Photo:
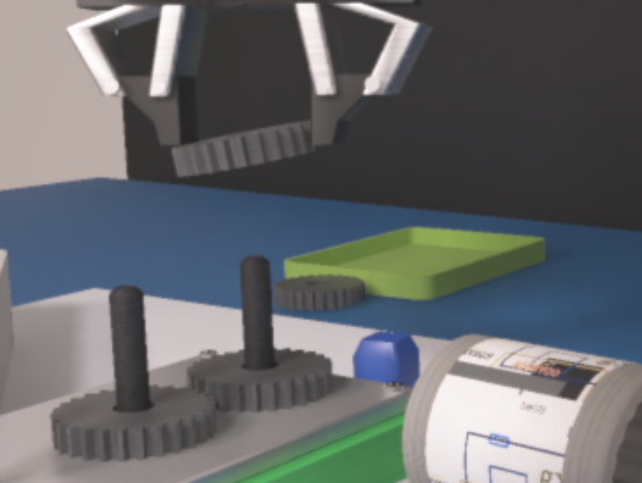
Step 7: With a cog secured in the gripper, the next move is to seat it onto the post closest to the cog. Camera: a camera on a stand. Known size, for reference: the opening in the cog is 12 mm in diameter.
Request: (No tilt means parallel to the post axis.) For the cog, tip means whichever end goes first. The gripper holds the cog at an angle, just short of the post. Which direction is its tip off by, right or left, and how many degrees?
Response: Right, 9 degrees

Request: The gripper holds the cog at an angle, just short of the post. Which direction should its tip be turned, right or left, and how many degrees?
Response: Left, 9 degrees

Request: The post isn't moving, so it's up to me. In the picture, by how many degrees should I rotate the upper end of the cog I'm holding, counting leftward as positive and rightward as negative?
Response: -9°

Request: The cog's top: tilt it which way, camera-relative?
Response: Toward the camera.
